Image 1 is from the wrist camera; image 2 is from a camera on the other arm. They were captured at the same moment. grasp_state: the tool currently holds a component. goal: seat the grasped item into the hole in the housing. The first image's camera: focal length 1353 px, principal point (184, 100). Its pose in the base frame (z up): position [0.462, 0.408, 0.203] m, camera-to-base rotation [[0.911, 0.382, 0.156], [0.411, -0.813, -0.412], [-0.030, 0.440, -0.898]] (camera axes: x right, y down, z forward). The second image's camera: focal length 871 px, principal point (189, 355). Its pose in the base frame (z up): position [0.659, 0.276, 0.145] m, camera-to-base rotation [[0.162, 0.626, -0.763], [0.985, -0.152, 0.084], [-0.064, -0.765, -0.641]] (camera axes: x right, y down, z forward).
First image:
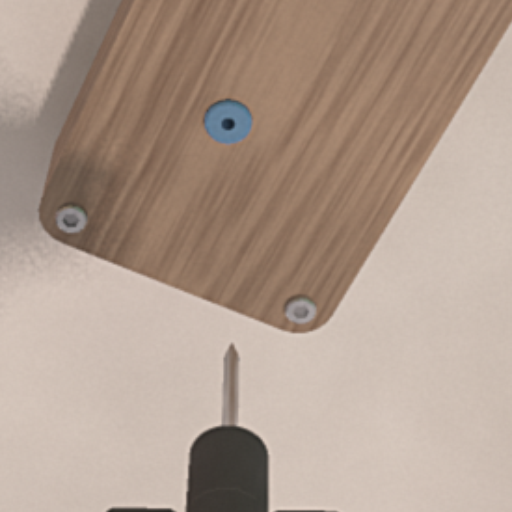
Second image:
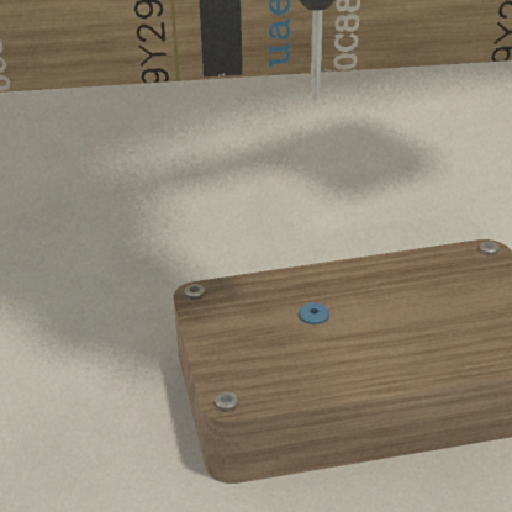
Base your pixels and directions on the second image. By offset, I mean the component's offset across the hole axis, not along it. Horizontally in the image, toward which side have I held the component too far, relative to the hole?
The left.
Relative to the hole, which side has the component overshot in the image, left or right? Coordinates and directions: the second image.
Left
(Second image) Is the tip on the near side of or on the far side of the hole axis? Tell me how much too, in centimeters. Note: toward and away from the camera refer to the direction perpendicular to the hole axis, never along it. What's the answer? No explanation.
0.2 cm to the near side
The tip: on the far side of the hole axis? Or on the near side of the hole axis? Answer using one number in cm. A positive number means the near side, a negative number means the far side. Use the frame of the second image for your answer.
0.2
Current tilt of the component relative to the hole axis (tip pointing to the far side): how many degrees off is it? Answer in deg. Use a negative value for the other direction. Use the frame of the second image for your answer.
-1
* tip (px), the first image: (232, 343)
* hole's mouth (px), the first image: (228, 124)
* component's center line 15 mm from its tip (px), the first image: (229, 426)
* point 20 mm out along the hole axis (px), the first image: (227, 189)
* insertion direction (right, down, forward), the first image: [0.03, -0.44, 0.90]
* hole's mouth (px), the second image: (314, 311)
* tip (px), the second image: (315, 101)
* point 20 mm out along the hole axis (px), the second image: (316, 238)
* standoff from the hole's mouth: 5.3 cm
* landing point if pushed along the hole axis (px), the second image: (308, 315)
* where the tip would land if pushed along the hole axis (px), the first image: (231, 136)
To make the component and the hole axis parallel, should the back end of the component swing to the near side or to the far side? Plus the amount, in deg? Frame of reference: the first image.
1° to the far side
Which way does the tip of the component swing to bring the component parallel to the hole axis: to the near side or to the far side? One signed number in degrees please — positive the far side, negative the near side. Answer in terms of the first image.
-1
